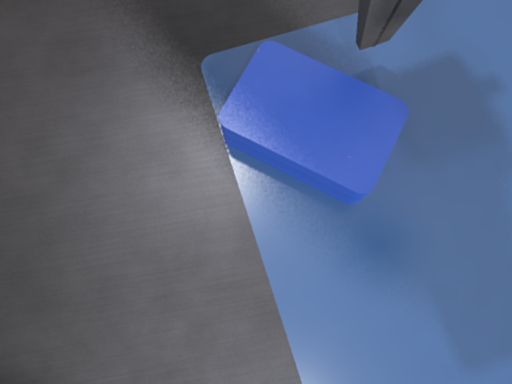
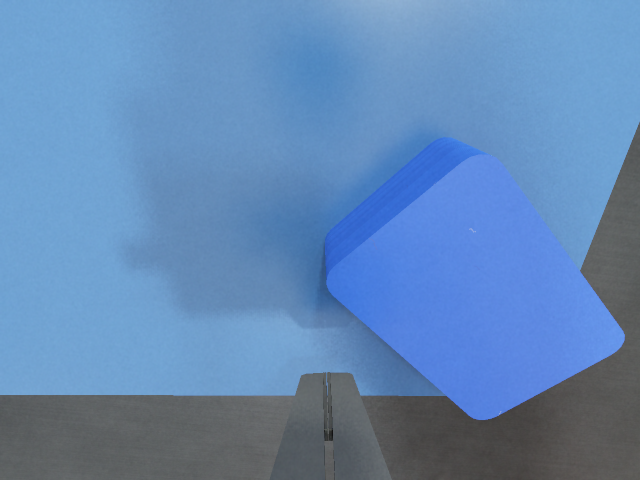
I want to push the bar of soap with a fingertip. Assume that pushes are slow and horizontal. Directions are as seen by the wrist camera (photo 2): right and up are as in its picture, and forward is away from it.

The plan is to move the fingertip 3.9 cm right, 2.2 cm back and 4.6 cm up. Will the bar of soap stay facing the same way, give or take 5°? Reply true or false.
false

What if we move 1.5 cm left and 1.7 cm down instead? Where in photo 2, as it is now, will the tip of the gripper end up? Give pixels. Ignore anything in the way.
(281, 428)
